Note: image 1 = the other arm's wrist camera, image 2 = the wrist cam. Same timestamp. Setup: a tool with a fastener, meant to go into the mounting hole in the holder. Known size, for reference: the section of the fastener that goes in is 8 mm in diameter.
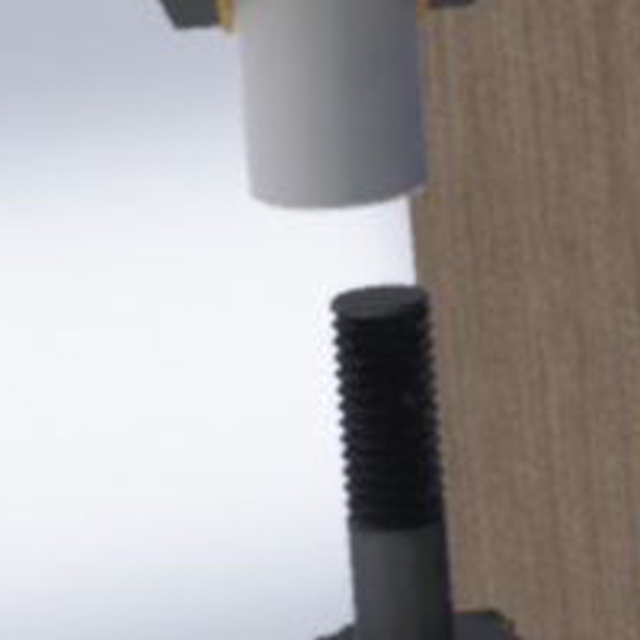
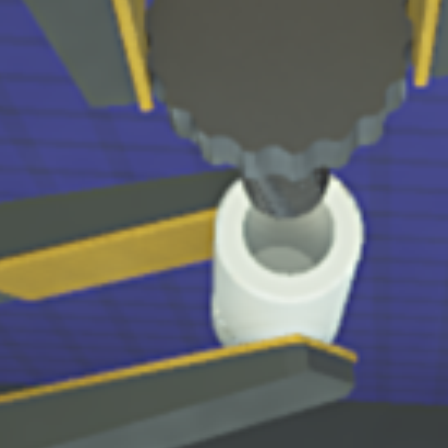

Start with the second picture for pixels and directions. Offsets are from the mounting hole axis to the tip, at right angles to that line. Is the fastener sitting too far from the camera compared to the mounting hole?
Yes
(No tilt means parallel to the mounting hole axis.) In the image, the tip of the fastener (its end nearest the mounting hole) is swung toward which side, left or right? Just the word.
right
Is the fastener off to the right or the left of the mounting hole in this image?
The left
